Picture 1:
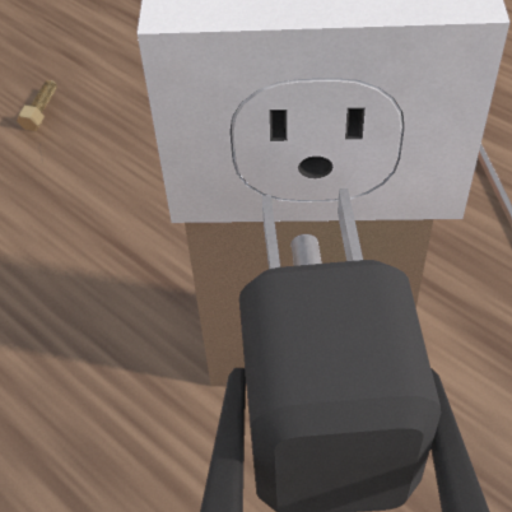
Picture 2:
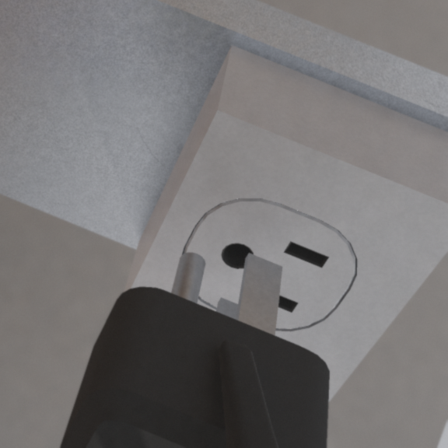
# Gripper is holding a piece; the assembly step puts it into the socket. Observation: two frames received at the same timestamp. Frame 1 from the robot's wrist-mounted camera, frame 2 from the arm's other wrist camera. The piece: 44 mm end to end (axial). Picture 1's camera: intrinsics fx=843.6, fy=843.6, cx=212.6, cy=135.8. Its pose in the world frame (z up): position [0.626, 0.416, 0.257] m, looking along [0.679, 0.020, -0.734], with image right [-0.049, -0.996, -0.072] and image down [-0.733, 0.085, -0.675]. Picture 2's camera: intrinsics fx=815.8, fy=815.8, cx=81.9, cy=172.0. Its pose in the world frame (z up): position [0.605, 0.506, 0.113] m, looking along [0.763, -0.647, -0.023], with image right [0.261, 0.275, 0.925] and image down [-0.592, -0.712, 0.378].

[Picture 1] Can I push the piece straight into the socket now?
Not yet. Tilt the piece's tail end 5° to the left, pivoting on its tip. Shift the piece 3 mm to the right and 9 mm nearer to the camera. Then guide it straight in.
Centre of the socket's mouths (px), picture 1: (316, 145)
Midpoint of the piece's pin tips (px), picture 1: (304, 220)
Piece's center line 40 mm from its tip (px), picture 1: (340, 449)
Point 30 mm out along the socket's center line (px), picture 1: (325, 296)
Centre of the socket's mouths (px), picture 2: (266, 267)
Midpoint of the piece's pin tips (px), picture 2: (223, 272)
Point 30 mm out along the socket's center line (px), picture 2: (256, 383)
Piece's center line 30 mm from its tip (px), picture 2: (197, 408)
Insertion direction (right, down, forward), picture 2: [0.24, -0.53, 0.82]
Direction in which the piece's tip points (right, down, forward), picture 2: [0.26, -0.60, 0.76]
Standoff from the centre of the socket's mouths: 9 mm
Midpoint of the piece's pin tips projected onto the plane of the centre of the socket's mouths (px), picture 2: (227, 241)
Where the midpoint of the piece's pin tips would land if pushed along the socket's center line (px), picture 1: (302, 178)
